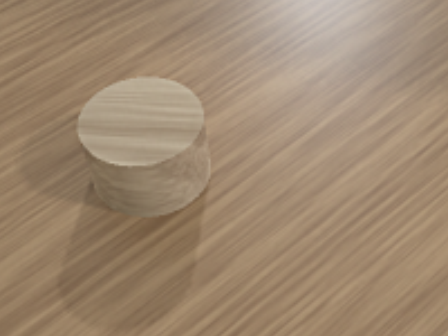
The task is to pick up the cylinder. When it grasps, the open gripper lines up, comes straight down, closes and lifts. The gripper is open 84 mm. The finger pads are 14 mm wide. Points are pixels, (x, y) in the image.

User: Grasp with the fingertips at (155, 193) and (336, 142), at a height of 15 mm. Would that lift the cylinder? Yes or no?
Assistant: No
